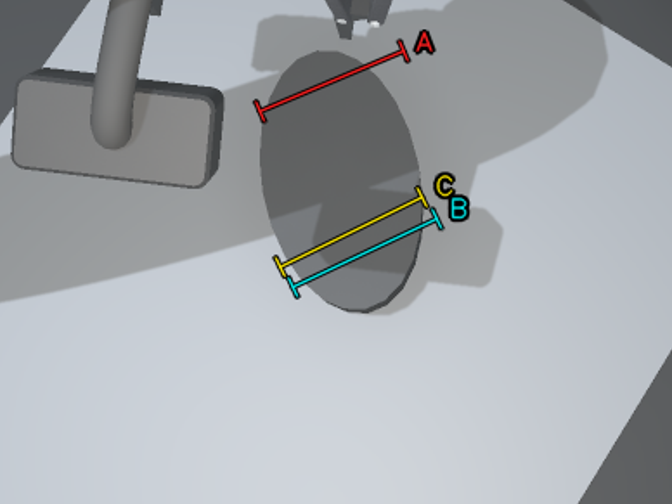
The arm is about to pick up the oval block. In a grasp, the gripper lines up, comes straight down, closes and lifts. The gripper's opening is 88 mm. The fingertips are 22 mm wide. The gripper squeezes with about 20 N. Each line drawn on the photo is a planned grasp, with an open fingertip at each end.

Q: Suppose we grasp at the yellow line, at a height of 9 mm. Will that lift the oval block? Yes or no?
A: No
